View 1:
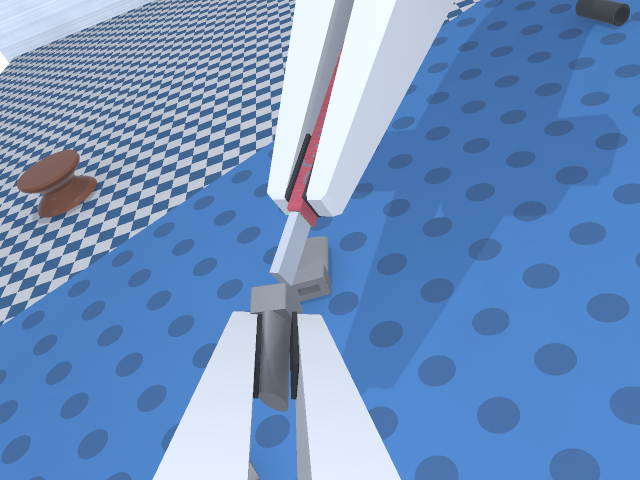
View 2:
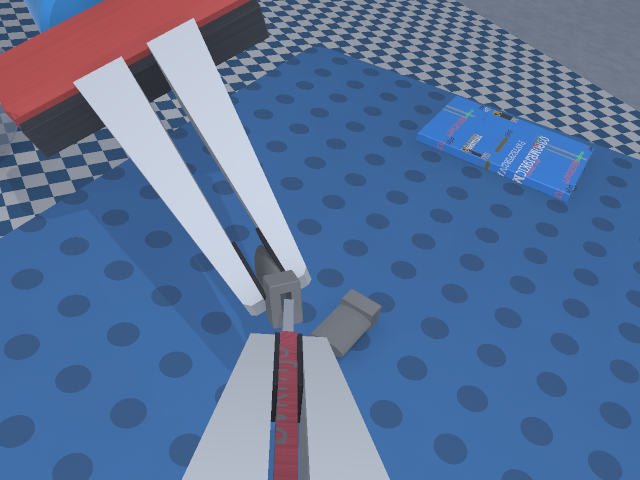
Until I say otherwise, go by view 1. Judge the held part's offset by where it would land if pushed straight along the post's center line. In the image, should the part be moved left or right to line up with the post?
Left
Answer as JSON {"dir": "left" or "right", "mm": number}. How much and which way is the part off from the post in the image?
{"dir": "right", "mm": 1}
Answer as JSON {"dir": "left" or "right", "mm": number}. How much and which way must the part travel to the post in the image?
{"dir": "left", "mm": 1}
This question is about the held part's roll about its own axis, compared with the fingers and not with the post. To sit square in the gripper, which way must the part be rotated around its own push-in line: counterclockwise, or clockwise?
It must be rotated clockwise, by 21 degrees.
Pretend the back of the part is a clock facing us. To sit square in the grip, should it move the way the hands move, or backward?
It should move the way the hands move, 21°.
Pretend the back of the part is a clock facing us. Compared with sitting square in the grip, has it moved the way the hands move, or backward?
It has moved backward, 21°.
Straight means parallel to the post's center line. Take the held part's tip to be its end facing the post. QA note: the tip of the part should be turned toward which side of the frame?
Right
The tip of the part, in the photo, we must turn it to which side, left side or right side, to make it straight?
right
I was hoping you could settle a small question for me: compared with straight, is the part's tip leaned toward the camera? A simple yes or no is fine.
No
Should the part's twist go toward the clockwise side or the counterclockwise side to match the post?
counterclockwise
